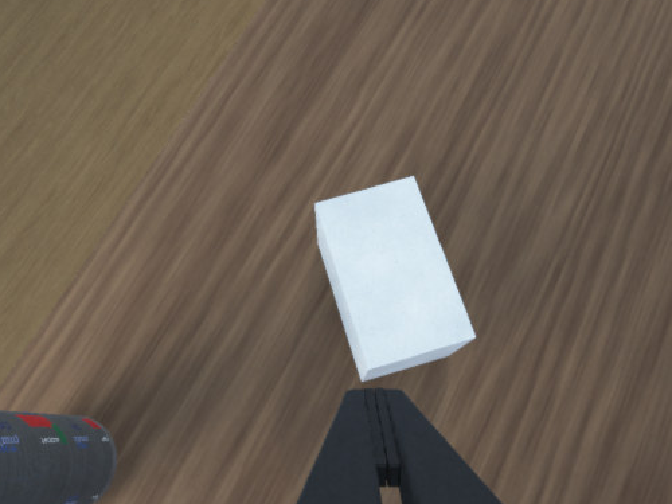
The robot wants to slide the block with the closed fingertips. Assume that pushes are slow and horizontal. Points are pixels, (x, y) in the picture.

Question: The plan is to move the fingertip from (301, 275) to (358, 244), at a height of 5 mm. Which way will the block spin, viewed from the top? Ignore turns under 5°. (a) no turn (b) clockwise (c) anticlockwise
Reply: b
